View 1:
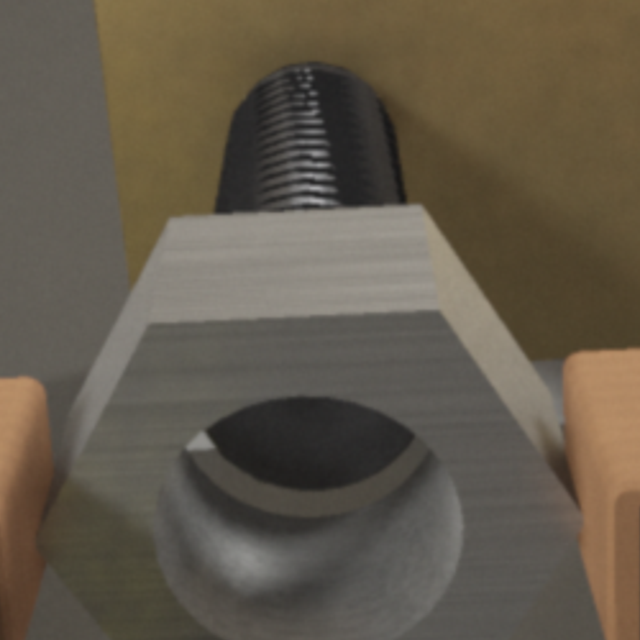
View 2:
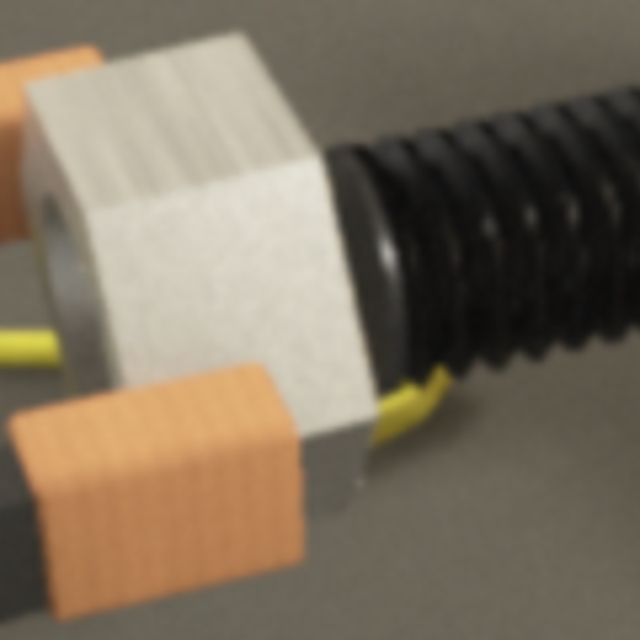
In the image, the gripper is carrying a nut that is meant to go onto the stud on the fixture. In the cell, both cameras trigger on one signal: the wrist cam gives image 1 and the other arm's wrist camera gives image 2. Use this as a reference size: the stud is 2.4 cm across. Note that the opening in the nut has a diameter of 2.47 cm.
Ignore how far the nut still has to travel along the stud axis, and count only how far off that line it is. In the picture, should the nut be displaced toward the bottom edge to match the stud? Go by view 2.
Yes

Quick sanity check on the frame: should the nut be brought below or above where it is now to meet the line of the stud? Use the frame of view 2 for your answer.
Below

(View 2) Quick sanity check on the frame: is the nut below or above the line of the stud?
Above

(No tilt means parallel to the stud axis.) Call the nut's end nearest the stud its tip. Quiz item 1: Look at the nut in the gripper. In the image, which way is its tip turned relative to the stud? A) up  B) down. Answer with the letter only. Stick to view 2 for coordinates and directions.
A

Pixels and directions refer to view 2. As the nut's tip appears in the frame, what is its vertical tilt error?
Tip tilted up
